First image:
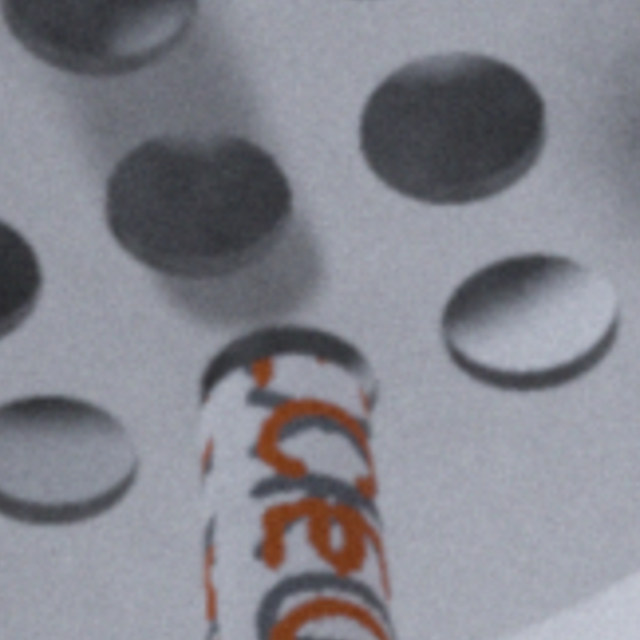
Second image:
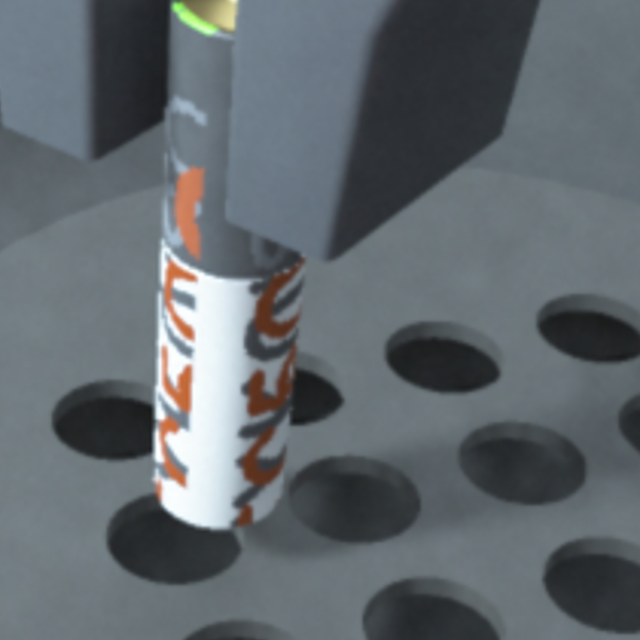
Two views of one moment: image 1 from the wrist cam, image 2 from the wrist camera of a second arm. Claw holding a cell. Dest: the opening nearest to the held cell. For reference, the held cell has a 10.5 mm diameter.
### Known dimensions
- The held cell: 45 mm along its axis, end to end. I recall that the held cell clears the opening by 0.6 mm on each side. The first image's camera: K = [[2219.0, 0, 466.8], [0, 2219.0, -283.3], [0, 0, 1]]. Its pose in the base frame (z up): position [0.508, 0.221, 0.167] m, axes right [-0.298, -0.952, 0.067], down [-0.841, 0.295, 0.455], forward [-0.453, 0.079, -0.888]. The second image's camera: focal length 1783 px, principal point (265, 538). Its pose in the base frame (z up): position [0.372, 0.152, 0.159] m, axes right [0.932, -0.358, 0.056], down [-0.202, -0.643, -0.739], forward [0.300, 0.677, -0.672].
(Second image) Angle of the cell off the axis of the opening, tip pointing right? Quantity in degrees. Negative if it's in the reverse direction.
-0.7
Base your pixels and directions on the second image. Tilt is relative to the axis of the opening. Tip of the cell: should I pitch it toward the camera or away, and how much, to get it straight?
Toward, 3.2°
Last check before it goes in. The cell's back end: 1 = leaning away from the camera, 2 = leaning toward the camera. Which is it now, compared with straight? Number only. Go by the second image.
2
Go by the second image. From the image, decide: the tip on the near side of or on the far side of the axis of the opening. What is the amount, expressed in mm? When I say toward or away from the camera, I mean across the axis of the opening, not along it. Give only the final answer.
0 mm
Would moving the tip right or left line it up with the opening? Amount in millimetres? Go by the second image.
3 mm left
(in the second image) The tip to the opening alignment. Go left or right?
Left
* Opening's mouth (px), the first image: (288, 393)
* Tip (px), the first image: (285, 416)
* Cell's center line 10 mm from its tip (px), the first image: (294, 542)
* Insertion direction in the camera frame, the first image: [-0.07, -0.45, 0.89]
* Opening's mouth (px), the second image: (174, 536)
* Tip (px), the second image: (218, 486)
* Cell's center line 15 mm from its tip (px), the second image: (228, 343)
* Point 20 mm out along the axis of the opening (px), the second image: (180, 342)
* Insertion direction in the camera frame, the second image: [-0.06, 0.74, 0.67]
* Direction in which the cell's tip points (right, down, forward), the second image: [-0.07, 0.70, 0.71]
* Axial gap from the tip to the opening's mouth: 6 mm
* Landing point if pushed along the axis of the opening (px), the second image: (215, 536)
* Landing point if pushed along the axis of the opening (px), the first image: (285, 353)
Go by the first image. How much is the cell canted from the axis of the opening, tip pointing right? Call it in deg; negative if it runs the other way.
-3.3
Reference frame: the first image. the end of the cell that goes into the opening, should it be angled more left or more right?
right
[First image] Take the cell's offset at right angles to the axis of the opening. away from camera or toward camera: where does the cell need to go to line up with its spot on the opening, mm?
away from camera, 3 mm
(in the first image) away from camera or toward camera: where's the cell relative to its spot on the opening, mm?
toward camera, 3 mm
